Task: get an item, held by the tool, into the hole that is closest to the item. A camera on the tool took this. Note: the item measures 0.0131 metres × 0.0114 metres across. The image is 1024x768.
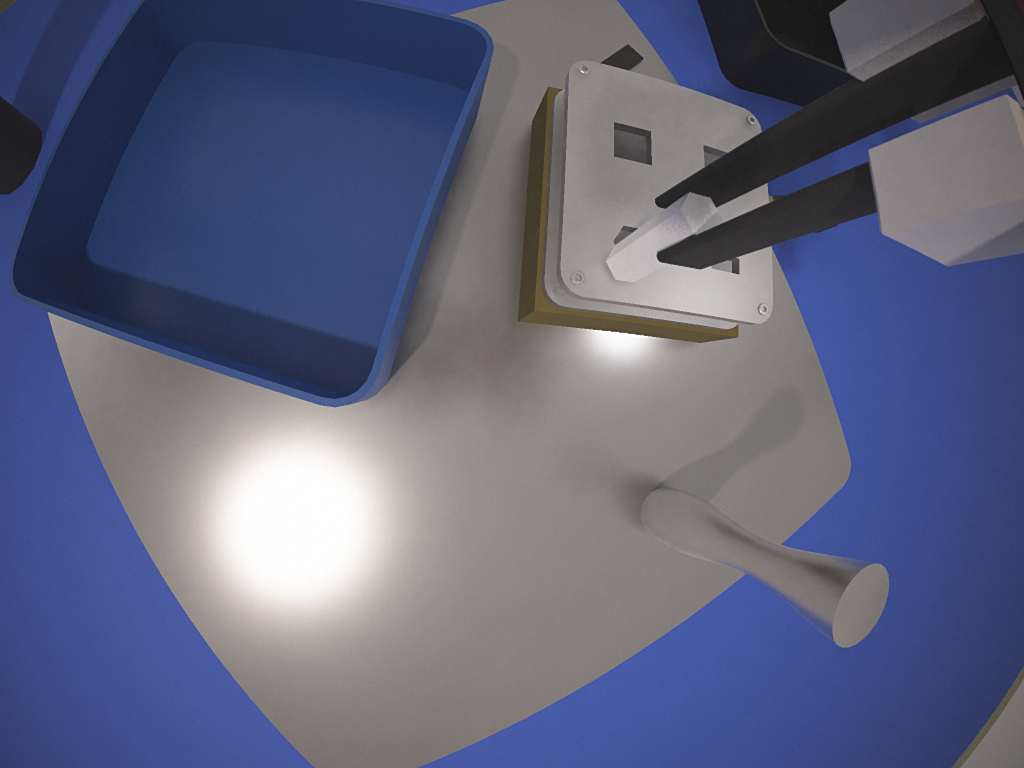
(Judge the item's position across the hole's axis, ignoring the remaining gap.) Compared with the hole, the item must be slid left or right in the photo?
Right
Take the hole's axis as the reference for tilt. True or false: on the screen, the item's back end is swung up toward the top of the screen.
True
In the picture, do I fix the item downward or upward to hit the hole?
Fix it upward in the picture.
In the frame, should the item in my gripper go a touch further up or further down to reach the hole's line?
up
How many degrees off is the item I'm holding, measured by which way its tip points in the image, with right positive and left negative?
-4°
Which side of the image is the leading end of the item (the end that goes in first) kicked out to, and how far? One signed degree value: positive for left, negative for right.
4°
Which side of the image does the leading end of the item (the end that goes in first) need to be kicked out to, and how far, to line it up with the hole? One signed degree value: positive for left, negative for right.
-4°
